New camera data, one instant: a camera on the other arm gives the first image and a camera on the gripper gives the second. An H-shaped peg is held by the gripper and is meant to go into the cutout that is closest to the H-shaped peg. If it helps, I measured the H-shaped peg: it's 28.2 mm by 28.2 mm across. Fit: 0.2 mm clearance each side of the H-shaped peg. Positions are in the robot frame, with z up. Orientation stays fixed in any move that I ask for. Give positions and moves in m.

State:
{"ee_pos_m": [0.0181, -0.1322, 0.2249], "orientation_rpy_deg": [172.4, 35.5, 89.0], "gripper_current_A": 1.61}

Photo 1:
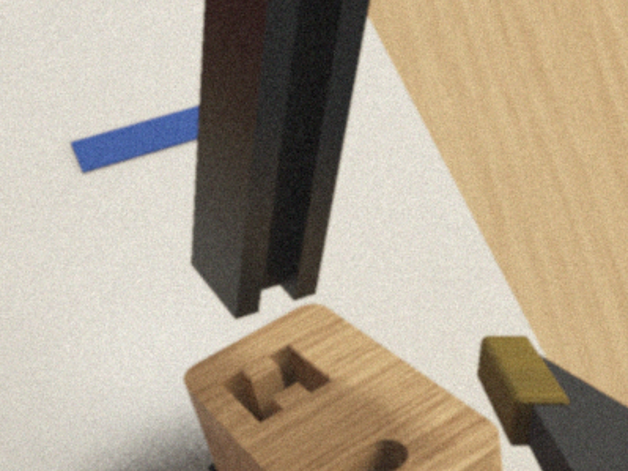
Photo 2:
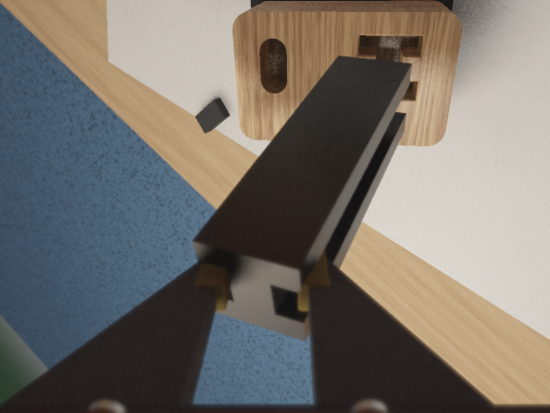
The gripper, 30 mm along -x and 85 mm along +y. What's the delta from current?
[-0.0300, 0.0850, 0.0000]
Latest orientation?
[172.4, 35.5, 89.0]
